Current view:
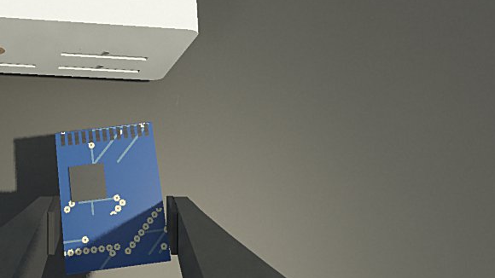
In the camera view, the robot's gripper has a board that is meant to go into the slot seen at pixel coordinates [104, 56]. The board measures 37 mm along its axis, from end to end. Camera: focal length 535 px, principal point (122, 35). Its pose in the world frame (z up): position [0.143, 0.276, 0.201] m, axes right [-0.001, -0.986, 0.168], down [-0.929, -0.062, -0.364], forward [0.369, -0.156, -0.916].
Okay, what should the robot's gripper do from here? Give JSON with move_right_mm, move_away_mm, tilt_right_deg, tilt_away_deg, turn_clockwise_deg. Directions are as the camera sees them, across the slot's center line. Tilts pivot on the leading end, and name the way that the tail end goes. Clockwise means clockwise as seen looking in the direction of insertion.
{"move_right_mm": 0.0, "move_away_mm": 16.4, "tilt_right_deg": -7, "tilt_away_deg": -1, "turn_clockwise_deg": 10}

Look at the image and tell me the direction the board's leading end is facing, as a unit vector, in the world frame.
[0.99, 0.12, 0.01]

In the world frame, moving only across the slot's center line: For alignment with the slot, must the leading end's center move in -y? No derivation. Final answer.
Yes

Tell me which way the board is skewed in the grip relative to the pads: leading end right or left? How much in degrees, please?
Left, 7°

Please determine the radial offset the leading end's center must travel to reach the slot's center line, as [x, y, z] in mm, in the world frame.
[0.0, -2.2, -16.2]

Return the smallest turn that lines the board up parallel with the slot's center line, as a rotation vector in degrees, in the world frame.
[0, 0, -7]

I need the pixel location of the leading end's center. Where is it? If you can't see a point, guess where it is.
(103, 127)

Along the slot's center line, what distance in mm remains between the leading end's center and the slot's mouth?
27.7 mm

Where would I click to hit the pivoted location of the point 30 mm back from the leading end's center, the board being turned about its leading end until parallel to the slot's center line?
(102, 238)

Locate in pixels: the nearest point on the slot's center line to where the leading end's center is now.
(103, 138)

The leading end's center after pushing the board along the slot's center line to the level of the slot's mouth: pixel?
(104, 38)
